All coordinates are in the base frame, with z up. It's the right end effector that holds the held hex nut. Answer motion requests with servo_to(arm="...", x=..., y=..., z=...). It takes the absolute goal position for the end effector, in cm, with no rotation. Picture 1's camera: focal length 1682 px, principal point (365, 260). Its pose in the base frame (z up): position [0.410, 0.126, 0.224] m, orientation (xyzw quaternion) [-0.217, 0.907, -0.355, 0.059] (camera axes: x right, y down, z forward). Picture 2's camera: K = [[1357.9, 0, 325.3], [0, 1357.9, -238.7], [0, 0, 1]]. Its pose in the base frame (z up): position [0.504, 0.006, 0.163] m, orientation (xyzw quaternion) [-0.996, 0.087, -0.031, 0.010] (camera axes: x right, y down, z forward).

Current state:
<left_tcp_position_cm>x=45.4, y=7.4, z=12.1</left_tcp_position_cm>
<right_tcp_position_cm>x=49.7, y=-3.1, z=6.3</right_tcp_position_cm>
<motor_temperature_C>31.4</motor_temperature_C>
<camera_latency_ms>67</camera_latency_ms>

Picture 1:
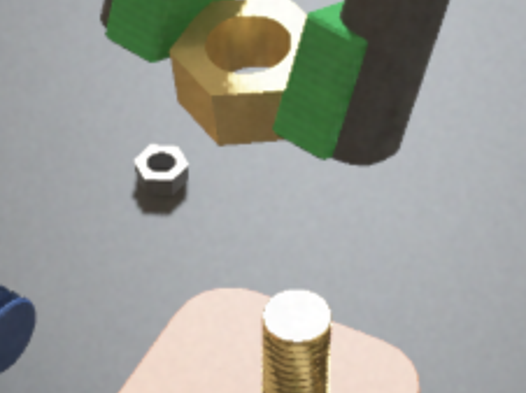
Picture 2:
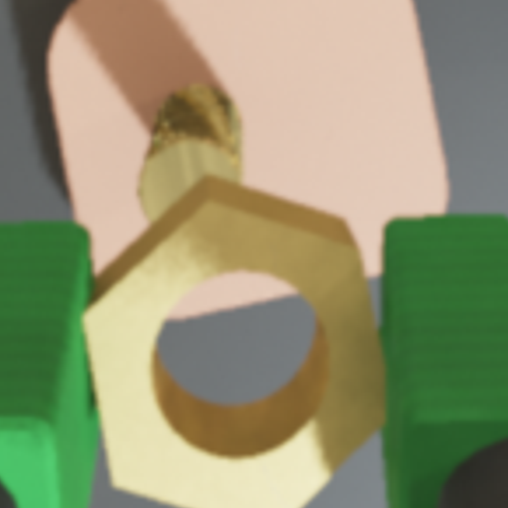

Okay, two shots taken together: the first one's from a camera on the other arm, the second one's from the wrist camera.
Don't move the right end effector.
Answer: servo_to(arm="right", x=49.7, y=-3.1, z=6.3)
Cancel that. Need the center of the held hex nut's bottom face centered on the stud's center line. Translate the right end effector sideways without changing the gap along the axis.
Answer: servo_to(arm="right", x=49.1, y=-3.5, z=6.3)
